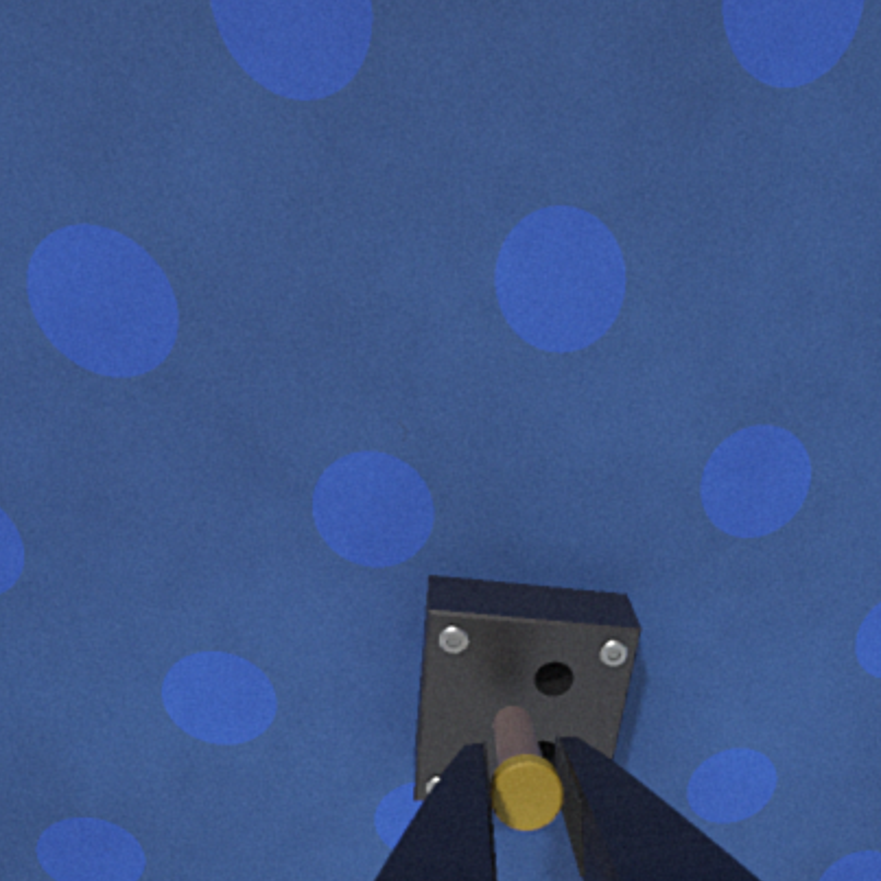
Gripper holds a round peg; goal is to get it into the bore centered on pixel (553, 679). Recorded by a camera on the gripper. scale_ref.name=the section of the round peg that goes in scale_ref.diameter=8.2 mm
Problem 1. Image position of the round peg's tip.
(513, 725)
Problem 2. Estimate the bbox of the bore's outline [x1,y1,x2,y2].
[534, 661, 573, 696]
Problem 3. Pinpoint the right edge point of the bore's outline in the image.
(573, 675)
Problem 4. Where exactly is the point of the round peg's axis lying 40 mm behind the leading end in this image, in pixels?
(525, 790)
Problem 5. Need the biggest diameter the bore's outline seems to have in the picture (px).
40 px
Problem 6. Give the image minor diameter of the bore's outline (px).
34 px
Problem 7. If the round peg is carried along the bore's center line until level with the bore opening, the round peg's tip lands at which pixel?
(509, 700)
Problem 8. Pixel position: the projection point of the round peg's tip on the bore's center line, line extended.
(559, 703)
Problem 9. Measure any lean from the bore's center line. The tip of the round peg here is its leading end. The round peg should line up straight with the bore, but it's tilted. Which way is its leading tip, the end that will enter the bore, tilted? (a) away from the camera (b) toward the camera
a
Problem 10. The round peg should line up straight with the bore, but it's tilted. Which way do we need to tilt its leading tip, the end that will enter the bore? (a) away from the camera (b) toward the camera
b
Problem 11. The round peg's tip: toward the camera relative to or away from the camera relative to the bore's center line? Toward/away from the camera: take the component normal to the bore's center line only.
Away
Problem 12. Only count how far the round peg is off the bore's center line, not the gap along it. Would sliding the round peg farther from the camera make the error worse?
Yes
